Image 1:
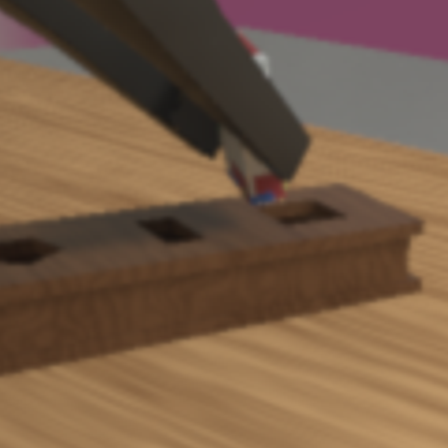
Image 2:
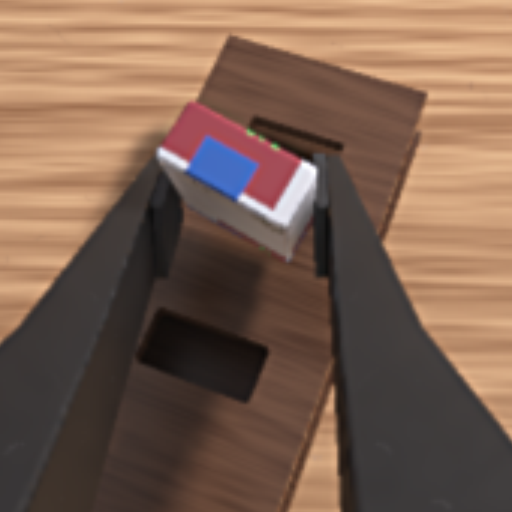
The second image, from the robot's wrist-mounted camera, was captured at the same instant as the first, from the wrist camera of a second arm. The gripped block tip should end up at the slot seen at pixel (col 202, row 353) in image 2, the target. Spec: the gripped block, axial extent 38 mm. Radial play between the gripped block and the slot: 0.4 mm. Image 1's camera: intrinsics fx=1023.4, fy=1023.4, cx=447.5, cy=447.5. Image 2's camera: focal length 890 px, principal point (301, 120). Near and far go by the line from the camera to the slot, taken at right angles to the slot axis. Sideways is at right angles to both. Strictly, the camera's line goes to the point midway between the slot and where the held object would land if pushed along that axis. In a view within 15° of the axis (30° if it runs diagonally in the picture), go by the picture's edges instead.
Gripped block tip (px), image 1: (256, 186)
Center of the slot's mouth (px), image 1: (169, 230)
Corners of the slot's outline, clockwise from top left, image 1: (133, 221), (171, 216), (207, 239), (166, 245)
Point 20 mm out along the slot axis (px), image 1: (163, 154)
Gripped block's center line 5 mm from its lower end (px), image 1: (253, 169)
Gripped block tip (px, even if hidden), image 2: (250, 211)
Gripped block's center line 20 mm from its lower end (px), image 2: (243, 188)
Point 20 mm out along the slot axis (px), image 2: (184, 322)
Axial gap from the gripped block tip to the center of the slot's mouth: 9 mm
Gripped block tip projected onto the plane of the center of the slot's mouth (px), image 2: (254, 229)
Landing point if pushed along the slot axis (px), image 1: (257, 217)
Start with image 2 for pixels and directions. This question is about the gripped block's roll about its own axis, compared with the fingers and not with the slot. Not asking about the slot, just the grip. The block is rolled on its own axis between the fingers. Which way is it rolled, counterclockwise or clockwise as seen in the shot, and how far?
Clockwise, 30°
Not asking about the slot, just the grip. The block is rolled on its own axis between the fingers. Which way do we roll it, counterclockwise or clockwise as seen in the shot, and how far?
Counterclockwise, 30°
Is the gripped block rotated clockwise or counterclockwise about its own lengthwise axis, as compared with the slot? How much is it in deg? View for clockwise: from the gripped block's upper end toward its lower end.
9 degrees clockwise
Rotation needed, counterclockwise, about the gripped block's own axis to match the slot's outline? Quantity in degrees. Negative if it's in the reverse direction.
+9
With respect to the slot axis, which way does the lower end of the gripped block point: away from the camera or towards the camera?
Away
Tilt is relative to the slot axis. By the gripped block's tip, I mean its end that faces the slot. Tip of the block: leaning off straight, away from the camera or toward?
Away
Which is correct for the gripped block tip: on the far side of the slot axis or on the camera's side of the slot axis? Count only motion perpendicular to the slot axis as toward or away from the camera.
Far side
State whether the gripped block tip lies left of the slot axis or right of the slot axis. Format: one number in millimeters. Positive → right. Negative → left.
+17
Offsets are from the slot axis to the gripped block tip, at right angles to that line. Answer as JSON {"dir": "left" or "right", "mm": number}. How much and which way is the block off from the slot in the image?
{"dir": "right", "mm": 17}
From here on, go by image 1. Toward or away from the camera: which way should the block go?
Toward the camera
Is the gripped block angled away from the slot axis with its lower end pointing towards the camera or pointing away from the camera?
Away
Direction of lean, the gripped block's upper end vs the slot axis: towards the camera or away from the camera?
Towards
